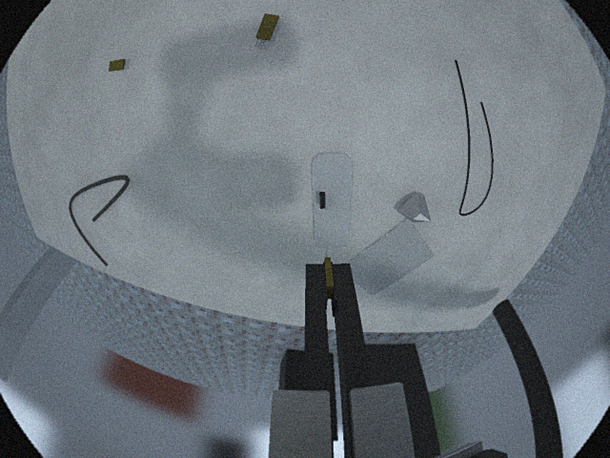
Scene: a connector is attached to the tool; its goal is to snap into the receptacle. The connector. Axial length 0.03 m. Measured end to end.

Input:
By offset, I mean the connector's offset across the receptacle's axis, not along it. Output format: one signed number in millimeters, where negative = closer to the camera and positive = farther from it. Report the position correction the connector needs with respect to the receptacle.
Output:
-4.2
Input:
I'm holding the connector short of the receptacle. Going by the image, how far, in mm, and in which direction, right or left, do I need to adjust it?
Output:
1.9 mm, right
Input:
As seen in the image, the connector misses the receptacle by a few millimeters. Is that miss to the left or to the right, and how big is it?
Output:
To the left, 1.9 mm
